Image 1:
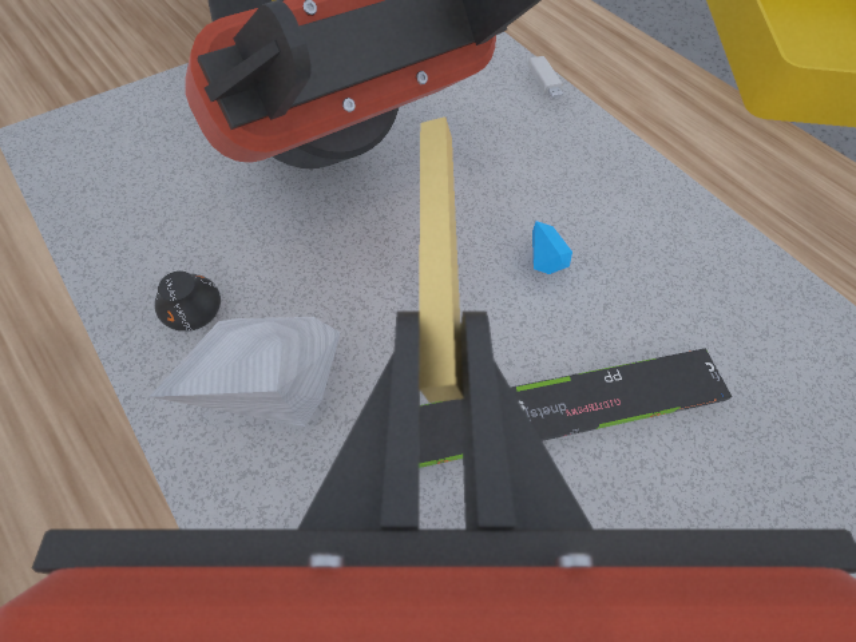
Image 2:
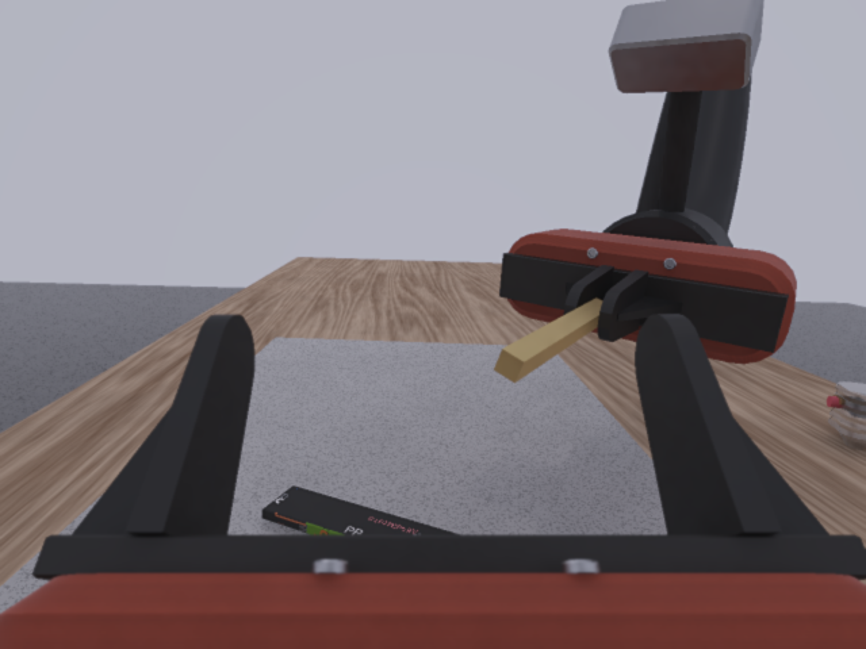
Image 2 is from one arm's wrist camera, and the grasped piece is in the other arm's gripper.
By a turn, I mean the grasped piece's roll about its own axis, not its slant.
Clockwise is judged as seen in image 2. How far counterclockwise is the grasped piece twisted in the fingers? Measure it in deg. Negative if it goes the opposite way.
-16.7
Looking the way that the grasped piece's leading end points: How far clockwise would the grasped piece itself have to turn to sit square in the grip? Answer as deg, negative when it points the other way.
16.7
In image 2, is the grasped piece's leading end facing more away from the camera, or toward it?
toward
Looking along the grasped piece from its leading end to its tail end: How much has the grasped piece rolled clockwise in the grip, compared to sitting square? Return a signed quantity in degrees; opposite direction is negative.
16.7
